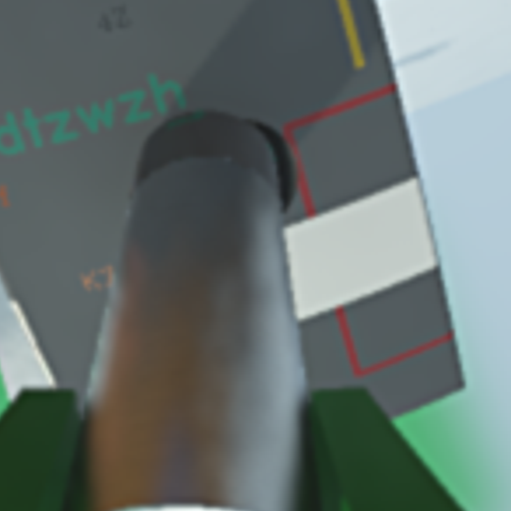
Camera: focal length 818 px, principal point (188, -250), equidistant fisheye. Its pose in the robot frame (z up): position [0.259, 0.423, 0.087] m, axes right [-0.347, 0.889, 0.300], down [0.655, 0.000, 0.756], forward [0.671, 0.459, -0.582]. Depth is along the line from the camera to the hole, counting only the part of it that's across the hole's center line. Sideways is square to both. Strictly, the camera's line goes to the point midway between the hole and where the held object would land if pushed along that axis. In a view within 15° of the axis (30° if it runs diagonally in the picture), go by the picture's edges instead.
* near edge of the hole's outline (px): (206, 123)

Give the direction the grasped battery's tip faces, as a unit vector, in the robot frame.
[0.67, 0.49, -0.55]
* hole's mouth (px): (230, 181)
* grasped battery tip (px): (206, 169)
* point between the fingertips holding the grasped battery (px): (193, 412)
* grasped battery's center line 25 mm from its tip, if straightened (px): (242, 259)

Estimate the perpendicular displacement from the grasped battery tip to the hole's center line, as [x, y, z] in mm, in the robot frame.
[0.9, 3.4, 3.5]
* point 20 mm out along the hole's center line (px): (261, 248)
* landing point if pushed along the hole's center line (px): (203, 162)

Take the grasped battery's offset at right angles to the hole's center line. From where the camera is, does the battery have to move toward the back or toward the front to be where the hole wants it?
back

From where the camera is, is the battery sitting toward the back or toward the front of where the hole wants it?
front

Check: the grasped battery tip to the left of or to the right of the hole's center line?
left

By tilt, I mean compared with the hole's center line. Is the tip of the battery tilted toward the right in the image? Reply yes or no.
yes
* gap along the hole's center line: 3 mm
